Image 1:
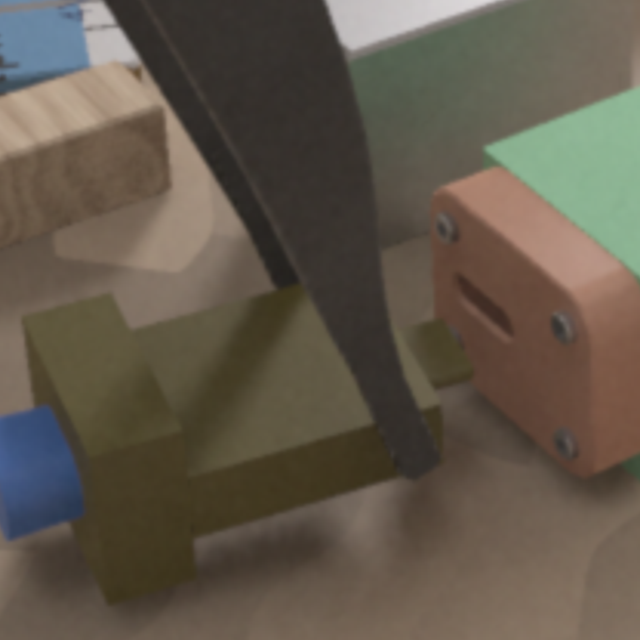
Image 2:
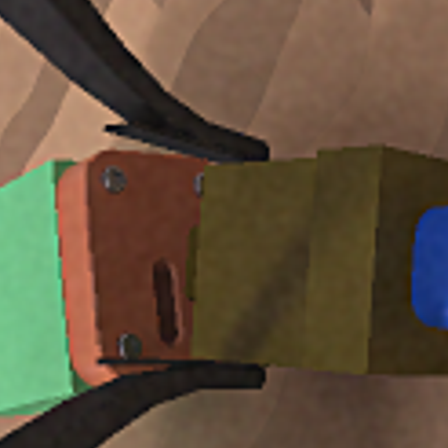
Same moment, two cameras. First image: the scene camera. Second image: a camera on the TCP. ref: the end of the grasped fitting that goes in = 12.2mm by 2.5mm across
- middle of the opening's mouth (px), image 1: x=482, y=307
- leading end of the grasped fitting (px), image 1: x=457, y=348
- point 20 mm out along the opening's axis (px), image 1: x=354, y=361
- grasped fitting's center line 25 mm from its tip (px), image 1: x=277, y=399
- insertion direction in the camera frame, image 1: [0.77, -0.33, 0.54]
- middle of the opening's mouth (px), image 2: x=167, y=302
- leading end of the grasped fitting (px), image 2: x=192, y=263
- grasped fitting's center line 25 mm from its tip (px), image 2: x=295, y=264
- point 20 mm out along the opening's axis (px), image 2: x=241, y=279
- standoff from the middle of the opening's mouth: 7.3 mm
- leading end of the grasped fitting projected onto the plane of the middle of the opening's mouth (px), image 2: x=166, y=272
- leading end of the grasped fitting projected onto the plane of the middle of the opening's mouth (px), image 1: x=503, y=328
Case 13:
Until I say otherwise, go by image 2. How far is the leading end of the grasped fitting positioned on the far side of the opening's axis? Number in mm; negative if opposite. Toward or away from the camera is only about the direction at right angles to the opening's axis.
+1.6
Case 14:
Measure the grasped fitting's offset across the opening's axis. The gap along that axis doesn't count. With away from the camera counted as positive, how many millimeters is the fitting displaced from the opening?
1.6 mm
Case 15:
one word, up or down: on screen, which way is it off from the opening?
up
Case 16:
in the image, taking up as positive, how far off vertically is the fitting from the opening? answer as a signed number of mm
+4.8 mm
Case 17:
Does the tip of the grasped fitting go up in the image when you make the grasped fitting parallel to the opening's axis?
no
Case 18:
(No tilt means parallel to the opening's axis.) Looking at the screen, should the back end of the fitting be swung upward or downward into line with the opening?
upward
